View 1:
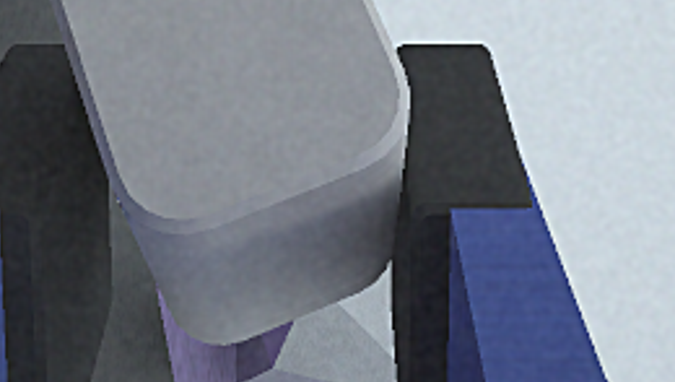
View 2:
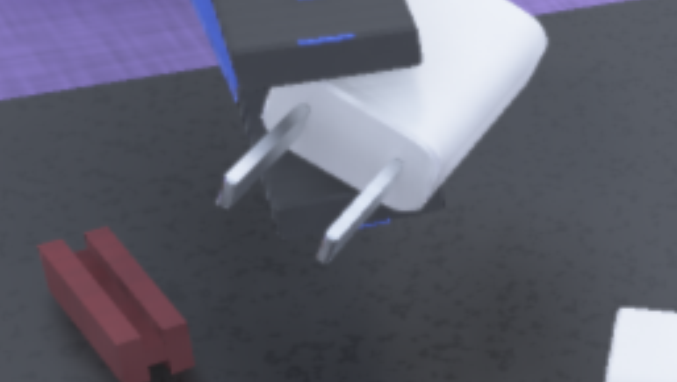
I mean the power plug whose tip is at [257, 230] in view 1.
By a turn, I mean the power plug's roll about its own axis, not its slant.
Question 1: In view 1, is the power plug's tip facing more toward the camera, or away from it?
Away
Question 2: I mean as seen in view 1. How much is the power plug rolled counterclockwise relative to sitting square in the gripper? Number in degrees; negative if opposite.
22
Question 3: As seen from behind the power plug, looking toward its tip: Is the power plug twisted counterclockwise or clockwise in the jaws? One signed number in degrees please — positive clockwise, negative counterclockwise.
-22
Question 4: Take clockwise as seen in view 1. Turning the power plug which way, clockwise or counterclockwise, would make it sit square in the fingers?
Clockwise
